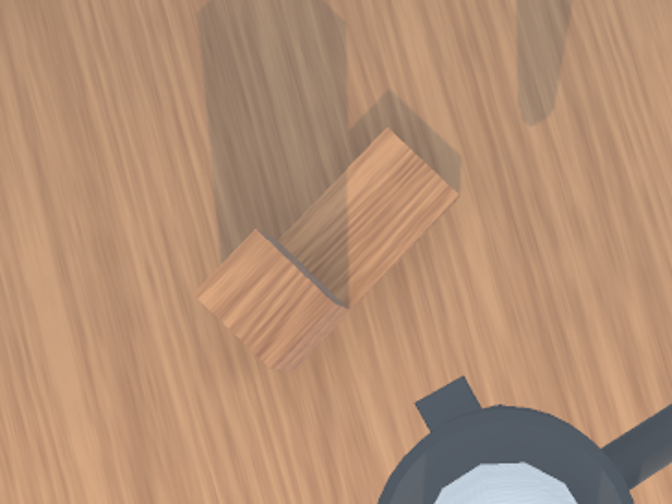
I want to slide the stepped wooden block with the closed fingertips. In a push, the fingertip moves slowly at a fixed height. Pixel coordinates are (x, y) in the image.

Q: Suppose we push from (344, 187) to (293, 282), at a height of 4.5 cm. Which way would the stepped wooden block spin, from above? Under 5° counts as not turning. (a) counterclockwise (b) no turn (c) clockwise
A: b
